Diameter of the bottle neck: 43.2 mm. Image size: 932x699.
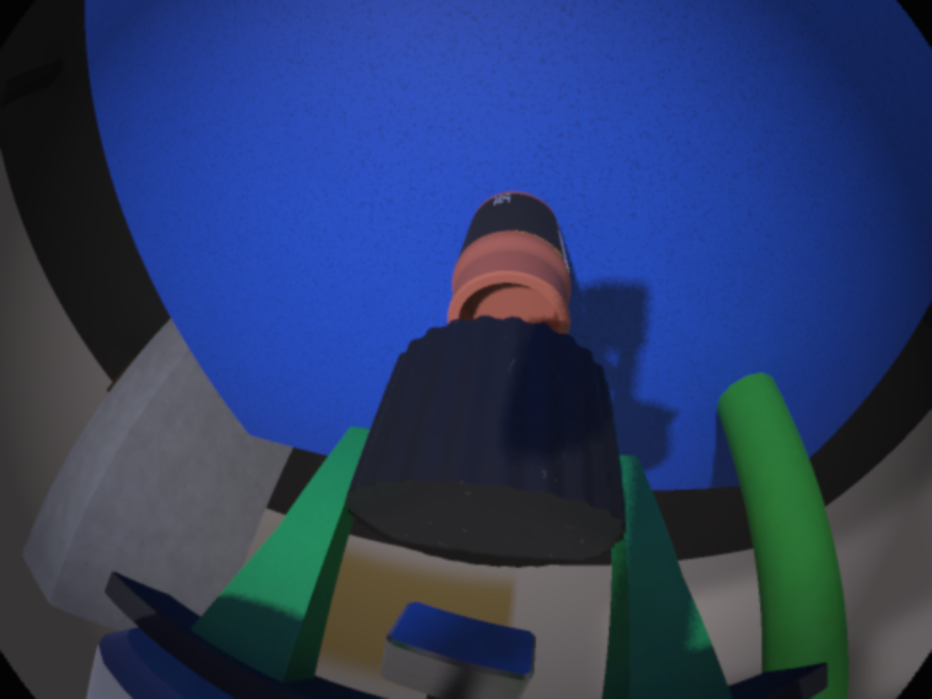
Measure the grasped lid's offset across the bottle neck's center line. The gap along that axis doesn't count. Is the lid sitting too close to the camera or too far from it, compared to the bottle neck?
Too close
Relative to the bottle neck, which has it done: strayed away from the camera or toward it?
toward
